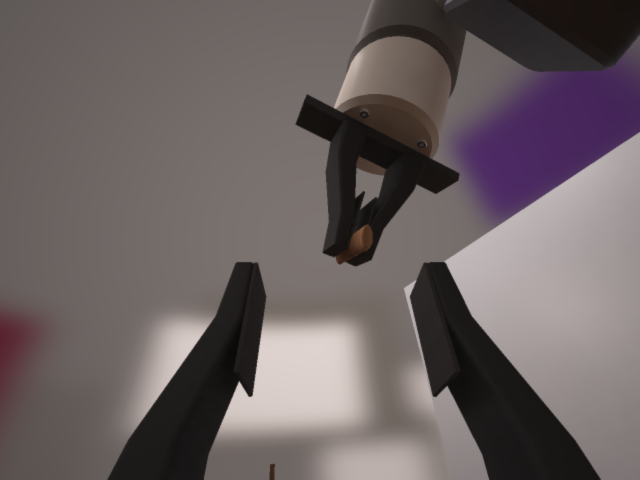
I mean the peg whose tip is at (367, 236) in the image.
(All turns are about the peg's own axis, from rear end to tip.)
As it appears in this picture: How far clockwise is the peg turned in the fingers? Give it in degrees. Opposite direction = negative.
-14.6

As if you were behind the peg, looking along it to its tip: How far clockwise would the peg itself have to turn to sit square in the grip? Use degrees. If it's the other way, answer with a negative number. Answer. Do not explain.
-14.6

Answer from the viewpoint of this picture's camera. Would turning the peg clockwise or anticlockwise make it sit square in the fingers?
clockwise

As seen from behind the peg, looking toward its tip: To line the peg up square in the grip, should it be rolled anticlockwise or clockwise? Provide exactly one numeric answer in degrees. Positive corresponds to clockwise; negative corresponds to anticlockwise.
-14.6
